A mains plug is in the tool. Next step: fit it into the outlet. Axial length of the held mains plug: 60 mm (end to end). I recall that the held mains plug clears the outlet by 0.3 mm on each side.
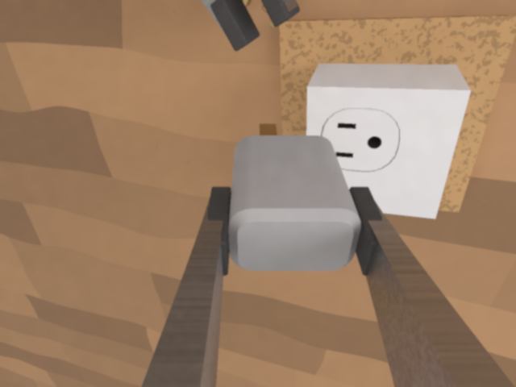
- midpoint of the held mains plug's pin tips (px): (280, 139)
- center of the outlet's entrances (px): (358, 141)
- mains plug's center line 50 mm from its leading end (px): (290, 221)
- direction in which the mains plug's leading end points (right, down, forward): [0.00, -0.59, 0.81]
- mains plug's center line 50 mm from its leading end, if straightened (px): (241, 216)
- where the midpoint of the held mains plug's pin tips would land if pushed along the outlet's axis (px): (284, 131)
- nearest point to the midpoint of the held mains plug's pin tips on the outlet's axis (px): (357, 150)
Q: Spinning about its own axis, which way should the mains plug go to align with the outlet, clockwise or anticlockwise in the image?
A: It should go anticlockwise.
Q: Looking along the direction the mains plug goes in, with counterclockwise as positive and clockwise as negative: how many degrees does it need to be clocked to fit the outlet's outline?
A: 4°
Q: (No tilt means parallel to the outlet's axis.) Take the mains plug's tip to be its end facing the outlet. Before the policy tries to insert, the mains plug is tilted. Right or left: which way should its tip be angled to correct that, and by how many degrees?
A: Right, 16 degrees
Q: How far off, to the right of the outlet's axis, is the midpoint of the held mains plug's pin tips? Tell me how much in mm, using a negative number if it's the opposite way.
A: -29.6
